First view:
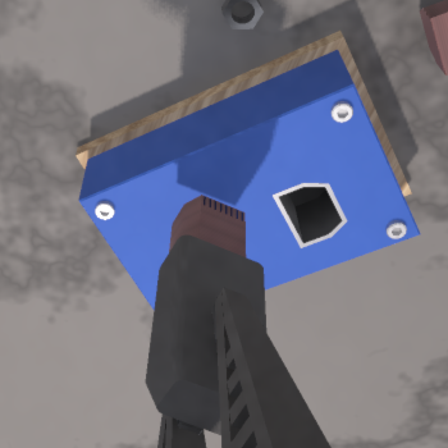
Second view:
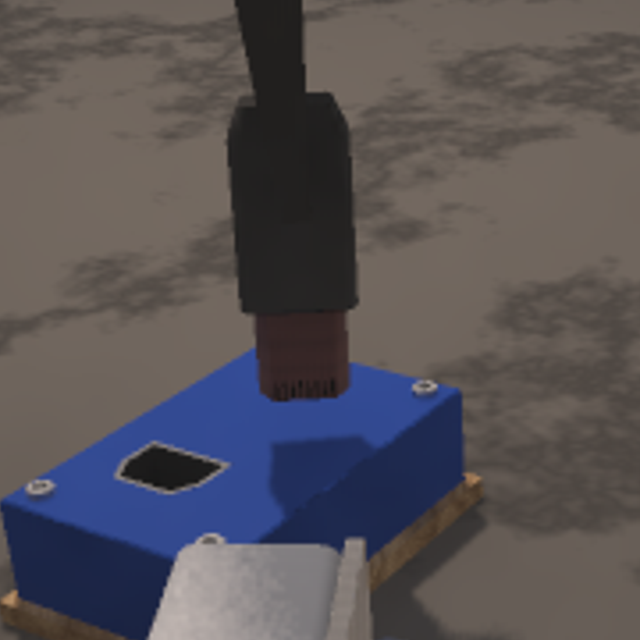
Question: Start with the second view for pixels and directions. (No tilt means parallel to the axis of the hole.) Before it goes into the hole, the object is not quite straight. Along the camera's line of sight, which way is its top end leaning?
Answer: Away from the camera
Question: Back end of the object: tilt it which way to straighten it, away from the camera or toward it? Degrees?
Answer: Toward the camera, 5°
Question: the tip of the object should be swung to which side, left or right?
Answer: right
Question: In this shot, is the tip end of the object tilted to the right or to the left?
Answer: It's tilted to the left.
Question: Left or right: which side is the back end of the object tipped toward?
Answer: Right
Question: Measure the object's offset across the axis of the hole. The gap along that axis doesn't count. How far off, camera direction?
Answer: 4.4 mm too far from the camera.
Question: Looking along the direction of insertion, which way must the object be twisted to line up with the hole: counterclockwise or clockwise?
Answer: clockwise
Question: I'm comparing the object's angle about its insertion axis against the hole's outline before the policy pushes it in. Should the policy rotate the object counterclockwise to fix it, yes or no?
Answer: No.
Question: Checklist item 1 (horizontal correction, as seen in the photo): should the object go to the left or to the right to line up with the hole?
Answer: Left
